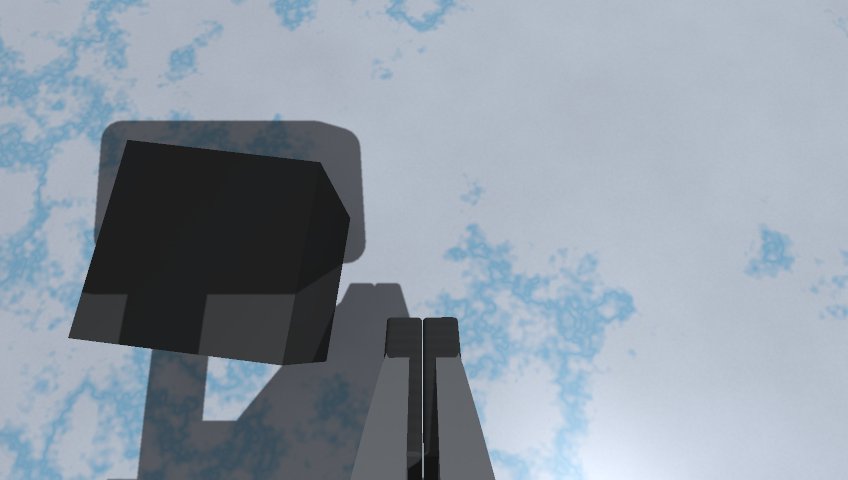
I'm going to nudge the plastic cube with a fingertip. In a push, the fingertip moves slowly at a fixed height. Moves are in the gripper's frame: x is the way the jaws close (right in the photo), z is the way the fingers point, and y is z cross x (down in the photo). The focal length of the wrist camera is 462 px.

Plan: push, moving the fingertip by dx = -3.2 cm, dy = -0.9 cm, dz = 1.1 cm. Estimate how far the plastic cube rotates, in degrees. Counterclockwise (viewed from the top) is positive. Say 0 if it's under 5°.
0
